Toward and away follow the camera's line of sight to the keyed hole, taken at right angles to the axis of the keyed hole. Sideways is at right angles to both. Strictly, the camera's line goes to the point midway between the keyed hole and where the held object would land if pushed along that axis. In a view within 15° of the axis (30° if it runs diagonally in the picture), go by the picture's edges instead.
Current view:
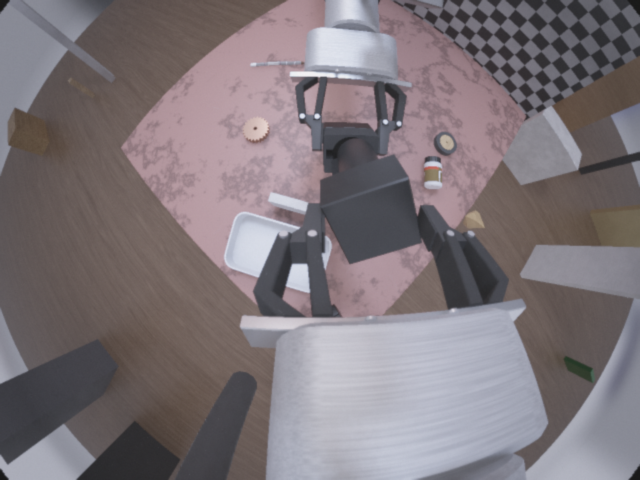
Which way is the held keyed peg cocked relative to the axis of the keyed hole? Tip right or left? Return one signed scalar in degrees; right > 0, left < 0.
1
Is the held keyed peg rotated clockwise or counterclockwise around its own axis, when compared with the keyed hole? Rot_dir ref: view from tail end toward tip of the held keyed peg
Counterclockwise
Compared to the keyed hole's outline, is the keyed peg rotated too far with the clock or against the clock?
against
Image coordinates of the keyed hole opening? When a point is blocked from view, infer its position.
(350, 154)
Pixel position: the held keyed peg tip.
(355, 155)
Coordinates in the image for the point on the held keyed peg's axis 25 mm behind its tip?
(359, 165)
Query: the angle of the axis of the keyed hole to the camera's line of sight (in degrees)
22
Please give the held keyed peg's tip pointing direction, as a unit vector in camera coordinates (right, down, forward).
[0.02, -0.67, 0.74]
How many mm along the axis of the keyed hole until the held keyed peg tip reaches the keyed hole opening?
Can't tell exactly from this far: roughly 0 to 8 mm. A closer look would help.
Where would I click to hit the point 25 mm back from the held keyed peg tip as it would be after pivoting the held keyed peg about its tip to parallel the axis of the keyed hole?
(359, 165)
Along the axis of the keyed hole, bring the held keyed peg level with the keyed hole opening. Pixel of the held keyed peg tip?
(355, 154)
